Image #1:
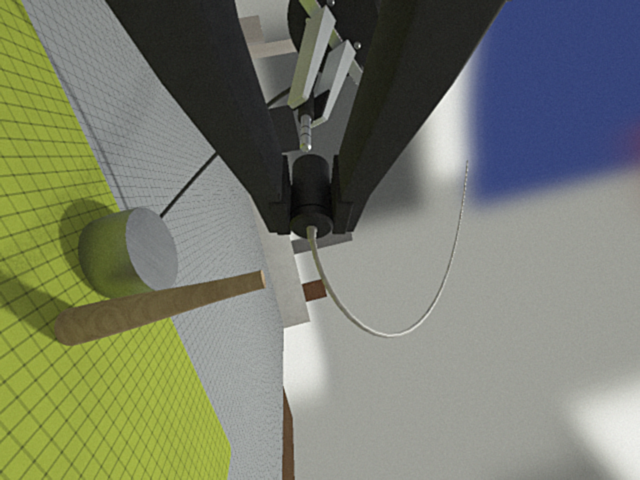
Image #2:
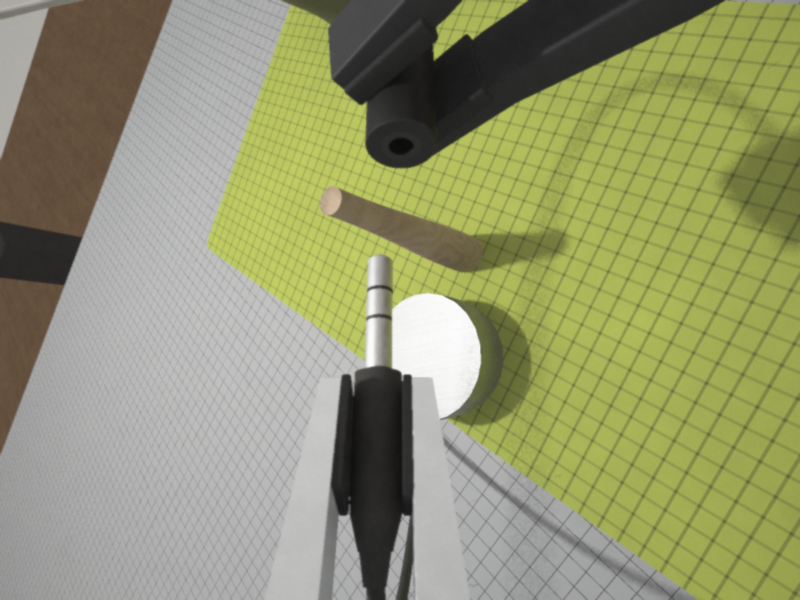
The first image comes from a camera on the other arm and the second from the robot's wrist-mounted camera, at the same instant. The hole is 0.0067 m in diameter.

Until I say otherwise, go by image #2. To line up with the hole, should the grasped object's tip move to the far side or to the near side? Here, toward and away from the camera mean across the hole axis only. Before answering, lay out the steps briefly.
Image #2: tip at [380, 258], hole at [401, 146]
Image #1: tip at [305, 148], hole at [310, 168]
Let g be the gap along the axis, d the offset away from image #2's camera, and s the offset to the right in image #2
s ≈ -5.1 mm
In image #2 it looks 27.1 mm out along the axis: 0.76 g + 0.65 d + 0.02 s = 27.1
In image #1 it looks 11.7 mm out along the axis: 0.67 g - 0.5 d + 0.55 s = 11.7
Solving: g = 28.2 mm, d = 8.8 mm
Answer: near side
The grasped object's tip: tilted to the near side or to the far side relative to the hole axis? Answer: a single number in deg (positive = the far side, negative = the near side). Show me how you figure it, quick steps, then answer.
If it were straight, the grasped object would be seen about 62° from end-on
It's seen about 61° from end-on
Its tail end leans 62 - 61 = 1° to the near side, so its tip points to the far side
Answer: +1
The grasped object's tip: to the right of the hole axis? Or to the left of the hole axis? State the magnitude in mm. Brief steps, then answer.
Tip at [380, 258], hole at [401, 146]
Gap along the axis ≈ 28.4 mm
Pushed straight in, it lands at [382, 168]
Its miss has a component of 19.0 px left
Scale that way ≈ 3.71 px/mm
Offset = 19.0 / 3.71 = 5.1 mm
Answer: 5.1 mm left
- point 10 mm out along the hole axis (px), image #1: [310, 155]
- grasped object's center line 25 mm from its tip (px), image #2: [378, 352]
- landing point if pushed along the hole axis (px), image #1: [305, 182]
